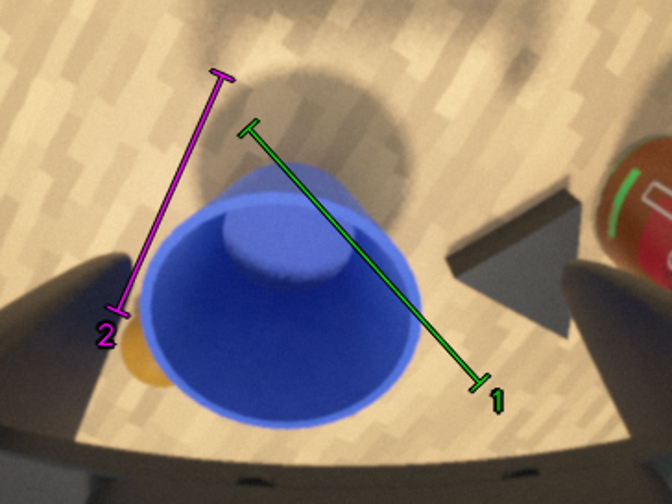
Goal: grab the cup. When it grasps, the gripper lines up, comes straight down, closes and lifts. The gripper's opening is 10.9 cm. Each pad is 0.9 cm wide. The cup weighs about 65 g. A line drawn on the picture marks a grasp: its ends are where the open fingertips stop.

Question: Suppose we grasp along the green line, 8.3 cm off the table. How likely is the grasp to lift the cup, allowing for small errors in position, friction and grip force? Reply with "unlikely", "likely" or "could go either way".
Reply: unlikely
